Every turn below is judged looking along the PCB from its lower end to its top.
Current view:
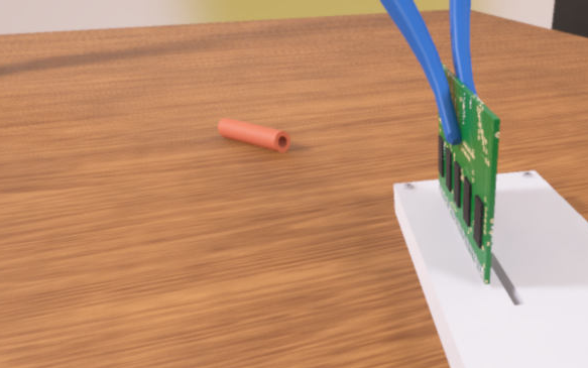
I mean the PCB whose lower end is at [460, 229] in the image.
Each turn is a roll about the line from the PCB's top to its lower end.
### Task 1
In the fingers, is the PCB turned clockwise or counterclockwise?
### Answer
counterclockwise
